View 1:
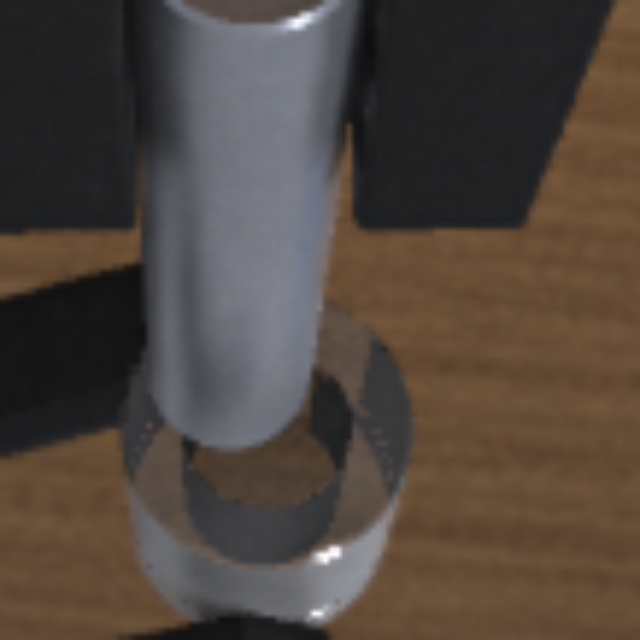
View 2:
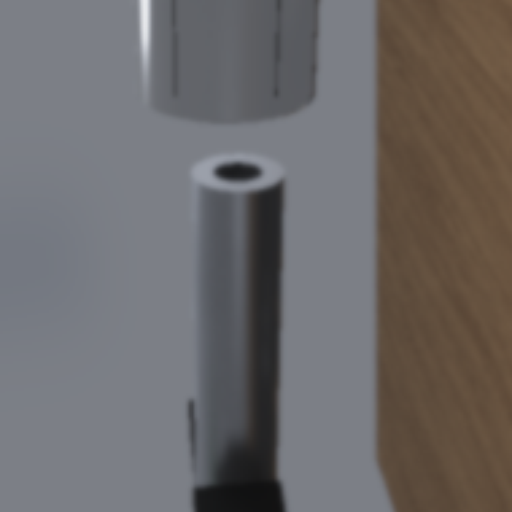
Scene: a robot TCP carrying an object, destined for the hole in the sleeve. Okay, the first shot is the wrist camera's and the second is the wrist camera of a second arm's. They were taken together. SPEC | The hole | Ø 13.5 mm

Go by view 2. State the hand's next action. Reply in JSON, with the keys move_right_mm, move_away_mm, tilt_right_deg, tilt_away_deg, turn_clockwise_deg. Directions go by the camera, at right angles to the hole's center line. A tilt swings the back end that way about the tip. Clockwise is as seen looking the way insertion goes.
{"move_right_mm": -1.7, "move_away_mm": 2.9, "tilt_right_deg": 0, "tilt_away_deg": 0, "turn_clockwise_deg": 0}
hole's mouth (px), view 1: (266, 425)
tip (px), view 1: (229, 370)
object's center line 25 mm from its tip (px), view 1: (235, 252)
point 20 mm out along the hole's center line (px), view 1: (273, 347)
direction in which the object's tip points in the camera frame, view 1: [0.00, 0.17, 0.98]
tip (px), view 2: (237, 171)
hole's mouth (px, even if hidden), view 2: (225, 93)
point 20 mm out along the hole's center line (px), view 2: (224, 231)
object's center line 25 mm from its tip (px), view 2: (237, 335)
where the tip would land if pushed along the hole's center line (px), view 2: (238, 100)
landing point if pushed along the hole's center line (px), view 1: (228, 407)
